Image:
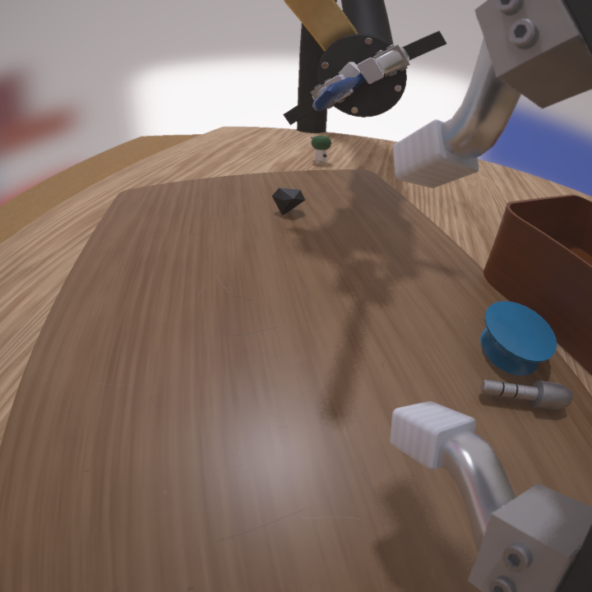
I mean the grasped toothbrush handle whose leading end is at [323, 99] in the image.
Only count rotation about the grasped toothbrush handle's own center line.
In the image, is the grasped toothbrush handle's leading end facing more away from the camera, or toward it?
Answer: toward

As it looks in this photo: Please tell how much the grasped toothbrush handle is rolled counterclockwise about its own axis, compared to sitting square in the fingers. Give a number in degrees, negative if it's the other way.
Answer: 16.1

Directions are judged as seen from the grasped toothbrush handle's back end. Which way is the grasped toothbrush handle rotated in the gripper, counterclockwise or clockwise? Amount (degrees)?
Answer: clockwise, 16.1 degrees

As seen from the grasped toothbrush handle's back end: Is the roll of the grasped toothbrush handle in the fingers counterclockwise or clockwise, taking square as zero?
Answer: clockwise

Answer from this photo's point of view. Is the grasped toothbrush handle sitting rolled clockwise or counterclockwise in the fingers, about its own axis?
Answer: counterclockwise
